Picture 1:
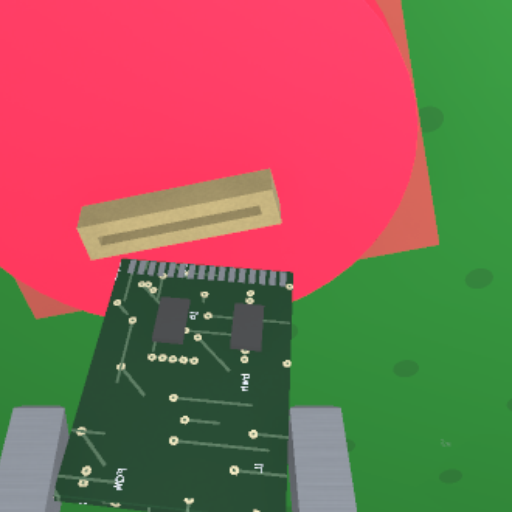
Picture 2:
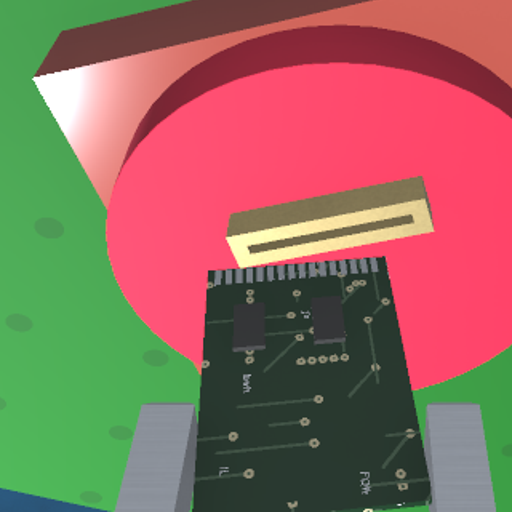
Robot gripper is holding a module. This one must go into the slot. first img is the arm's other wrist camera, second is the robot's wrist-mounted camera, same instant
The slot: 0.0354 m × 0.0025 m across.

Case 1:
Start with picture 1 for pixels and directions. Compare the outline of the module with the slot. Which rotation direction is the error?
Clockwise
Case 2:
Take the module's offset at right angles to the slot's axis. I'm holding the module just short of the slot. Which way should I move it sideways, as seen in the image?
Left.
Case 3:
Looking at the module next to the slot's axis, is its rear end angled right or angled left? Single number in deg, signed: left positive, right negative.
6
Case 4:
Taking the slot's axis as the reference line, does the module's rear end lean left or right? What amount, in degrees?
left, 6°
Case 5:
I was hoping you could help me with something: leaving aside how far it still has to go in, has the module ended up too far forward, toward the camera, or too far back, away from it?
back
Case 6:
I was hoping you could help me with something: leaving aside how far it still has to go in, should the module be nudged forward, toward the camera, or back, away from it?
forward
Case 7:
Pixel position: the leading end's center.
(206, 267)
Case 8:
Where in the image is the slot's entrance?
(178, 226)
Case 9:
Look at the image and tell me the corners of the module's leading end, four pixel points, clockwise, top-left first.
(121, 257), (293, 271), (293, 277), (122, 263)
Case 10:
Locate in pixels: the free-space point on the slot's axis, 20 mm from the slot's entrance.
(173, 298)
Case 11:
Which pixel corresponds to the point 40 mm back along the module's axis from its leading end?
(175, 459)
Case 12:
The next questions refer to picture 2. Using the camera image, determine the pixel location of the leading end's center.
(297, 265)
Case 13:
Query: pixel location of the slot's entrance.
(329, 234)
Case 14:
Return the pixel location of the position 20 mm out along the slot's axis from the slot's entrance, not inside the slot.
(327, 313)
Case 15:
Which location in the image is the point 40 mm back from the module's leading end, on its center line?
(310, 461)
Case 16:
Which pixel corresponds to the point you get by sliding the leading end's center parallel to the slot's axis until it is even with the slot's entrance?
(300, 228)
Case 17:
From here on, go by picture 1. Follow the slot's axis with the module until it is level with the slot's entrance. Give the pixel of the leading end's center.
(207, 232)
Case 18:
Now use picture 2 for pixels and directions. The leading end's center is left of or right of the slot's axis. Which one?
left
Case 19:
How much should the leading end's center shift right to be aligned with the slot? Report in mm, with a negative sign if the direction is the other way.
6
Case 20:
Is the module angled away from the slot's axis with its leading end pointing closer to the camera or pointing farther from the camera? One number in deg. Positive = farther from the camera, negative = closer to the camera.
2
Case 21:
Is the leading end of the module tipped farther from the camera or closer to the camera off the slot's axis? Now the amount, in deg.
farther, 2°
